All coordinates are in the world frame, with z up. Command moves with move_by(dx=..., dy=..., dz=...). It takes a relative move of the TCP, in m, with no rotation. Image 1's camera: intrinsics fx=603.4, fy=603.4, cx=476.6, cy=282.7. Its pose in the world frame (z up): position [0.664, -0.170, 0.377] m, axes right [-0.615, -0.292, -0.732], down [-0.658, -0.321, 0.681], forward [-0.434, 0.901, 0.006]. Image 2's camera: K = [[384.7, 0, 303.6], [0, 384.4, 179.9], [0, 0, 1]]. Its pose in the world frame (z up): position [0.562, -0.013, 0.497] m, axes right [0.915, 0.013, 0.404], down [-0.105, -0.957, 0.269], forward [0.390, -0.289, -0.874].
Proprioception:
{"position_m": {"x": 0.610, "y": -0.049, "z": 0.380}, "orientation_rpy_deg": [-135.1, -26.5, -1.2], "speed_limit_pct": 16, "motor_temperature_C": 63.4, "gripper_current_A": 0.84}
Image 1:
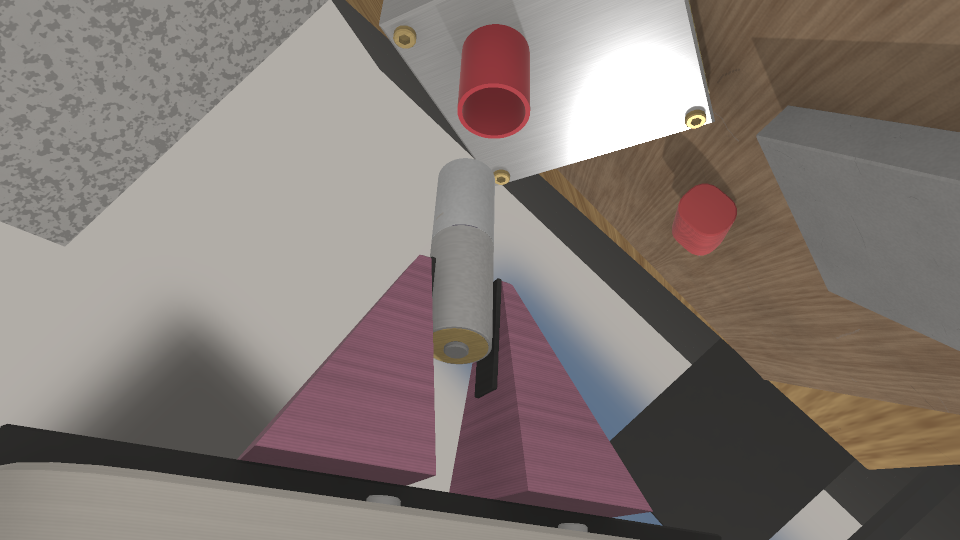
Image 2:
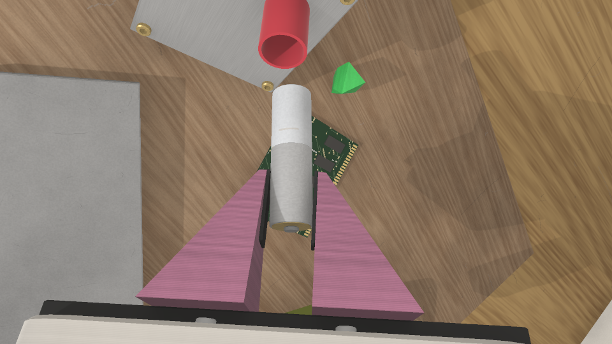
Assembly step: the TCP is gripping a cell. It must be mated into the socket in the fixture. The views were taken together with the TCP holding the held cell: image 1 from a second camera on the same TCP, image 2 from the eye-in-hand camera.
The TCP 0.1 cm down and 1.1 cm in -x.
move_by(dx=-0.011, dy=0.000, dz=-0.001)

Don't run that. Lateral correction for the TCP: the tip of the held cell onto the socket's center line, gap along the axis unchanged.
move_by(dx=-0.004, dy=-0.002, dz=-0.004)
